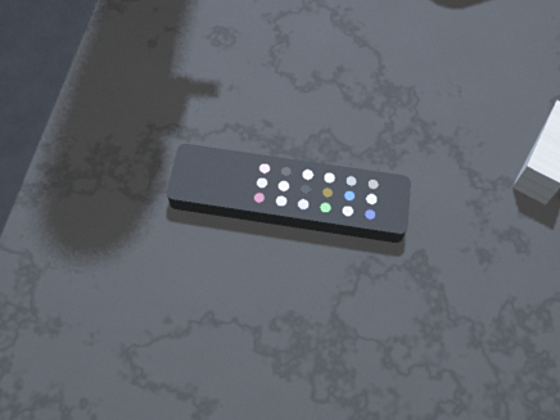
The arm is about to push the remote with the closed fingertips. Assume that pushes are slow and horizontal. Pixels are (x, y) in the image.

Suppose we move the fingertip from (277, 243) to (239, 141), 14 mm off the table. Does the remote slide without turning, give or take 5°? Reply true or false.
false
